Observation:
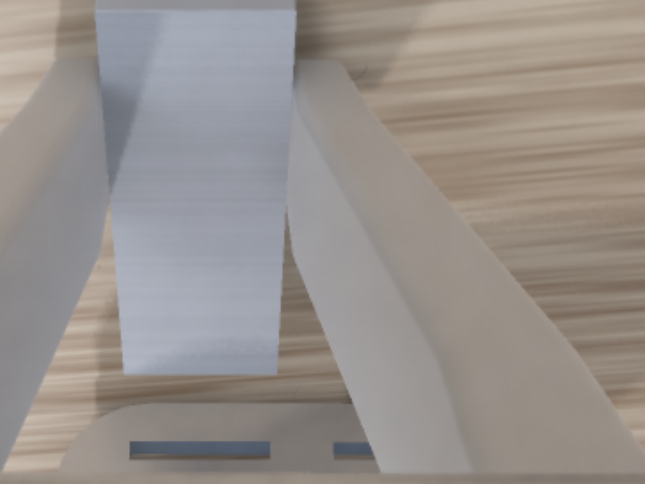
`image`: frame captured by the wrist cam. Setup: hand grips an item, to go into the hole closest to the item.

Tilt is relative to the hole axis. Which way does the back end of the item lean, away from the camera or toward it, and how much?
Away from the camera, 5.5 degrees.
